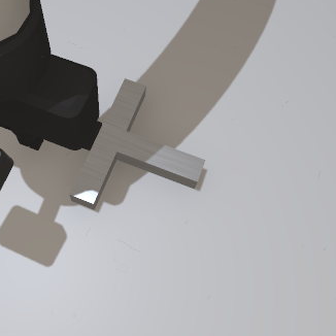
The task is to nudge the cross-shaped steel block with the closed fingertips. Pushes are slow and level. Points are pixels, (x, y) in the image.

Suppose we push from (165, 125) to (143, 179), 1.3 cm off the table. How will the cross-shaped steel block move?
It slides, and turns clockwise by about 25° (seen from above).
